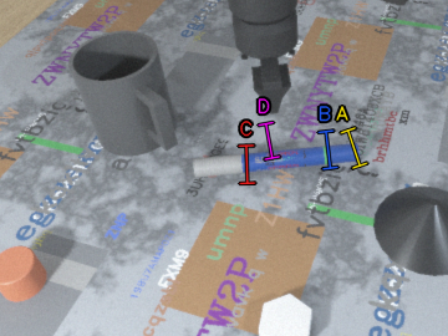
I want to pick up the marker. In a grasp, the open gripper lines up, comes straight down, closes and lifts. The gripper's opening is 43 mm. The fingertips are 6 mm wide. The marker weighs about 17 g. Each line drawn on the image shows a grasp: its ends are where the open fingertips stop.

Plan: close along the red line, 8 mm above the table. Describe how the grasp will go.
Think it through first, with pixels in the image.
Open fingertips: (246, 145) and (247, 183)
Way in: clear.
The fingers overlap it by 8 mm from their tips.
Width at the pads: 15 mm
Once gripped, the pads press on it about 5° from head-on.
Weight: about 17 g
Center of mass: (276, 160), 26 mm horizontally from the middle of where it's gripped
The pads can hold that.
Answer: It's held firmly, and lifts cleanly.
